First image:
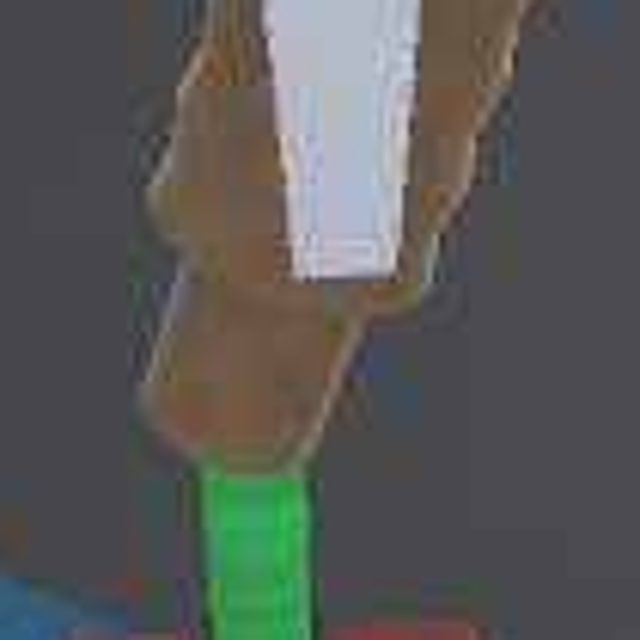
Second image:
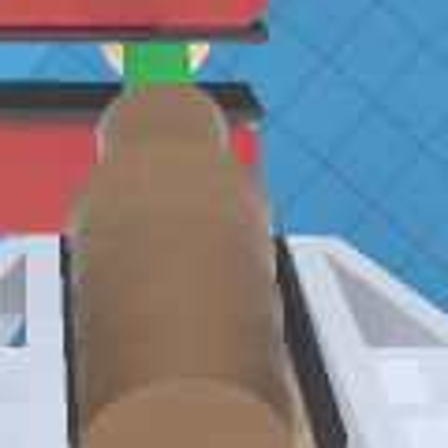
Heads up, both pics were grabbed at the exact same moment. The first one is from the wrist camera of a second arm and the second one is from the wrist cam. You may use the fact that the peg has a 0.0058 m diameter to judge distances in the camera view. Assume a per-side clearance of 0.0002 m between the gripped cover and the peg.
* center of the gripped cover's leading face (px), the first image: (227, 422)
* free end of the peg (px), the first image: (253, 474)
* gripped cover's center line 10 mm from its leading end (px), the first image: (280, 266)
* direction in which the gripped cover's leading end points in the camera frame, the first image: [-0.27, 0.87, 0.42]
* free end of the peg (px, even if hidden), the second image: (158, 135)
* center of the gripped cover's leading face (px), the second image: (161, 131)
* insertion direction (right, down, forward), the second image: [0.04, -0.32, 0.95]
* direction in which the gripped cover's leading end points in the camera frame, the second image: [0.00, -0.61, 0.80]
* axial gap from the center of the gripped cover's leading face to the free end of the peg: 3.6 mm
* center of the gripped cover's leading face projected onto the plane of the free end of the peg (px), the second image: (161, 119)
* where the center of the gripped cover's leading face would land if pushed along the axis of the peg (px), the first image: (230, 474)
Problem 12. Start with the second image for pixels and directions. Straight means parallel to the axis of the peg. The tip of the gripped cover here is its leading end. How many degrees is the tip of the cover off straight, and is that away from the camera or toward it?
19°, toward the camera
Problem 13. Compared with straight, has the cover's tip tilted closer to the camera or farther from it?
Closer to the camera.
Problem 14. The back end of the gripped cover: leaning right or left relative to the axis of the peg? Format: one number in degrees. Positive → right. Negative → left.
+1
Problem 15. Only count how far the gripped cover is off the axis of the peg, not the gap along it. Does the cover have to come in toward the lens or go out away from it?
out
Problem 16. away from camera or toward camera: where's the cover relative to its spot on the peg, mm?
toward camera, 1.3 mm
